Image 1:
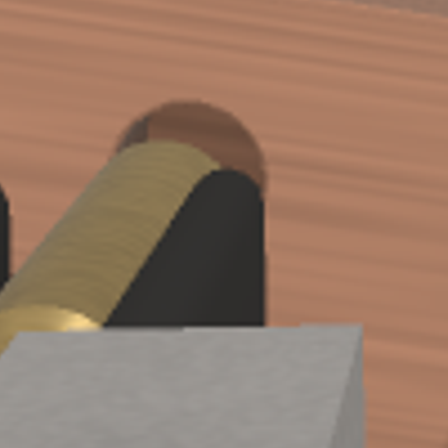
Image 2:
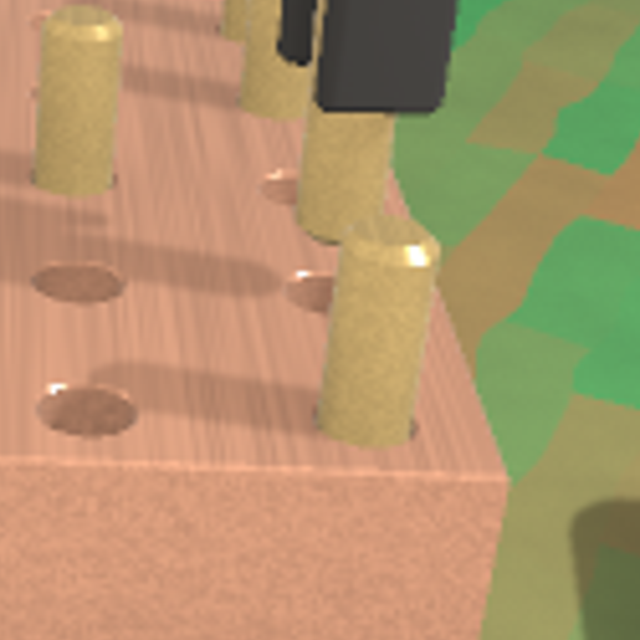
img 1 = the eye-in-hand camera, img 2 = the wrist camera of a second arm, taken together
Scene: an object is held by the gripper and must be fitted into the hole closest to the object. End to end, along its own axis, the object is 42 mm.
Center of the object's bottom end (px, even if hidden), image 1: (166, 211)
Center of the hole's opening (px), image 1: (186, 180)
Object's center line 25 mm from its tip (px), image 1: (97, 317)
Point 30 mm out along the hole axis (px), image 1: (111, 293)
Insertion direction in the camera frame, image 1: [0.01, -0.07, 1.00]
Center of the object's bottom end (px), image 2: (336, 232)
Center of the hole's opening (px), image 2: (328, 293)
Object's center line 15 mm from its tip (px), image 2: (348, 132)
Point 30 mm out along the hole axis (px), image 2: (354, 94)
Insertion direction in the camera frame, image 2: [-0.07, 0.85, 0.52]
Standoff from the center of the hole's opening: 9.4 mm
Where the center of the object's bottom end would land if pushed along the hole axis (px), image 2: (328, 293)
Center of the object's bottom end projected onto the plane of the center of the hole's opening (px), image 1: (187, 180)
